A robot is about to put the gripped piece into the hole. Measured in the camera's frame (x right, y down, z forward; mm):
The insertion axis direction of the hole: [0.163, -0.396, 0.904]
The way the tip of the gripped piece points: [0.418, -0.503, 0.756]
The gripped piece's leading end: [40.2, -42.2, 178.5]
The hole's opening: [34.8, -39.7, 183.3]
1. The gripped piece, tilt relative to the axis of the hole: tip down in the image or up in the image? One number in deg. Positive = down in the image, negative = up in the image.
-9.1

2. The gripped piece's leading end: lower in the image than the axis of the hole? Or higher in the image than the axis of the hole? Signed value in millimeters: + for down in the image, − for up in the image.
-4.3

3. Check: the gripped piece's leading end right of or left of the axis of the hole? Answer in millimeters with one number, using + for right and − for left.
+5.9

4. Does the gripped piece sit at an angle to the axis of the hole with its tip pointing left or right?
right
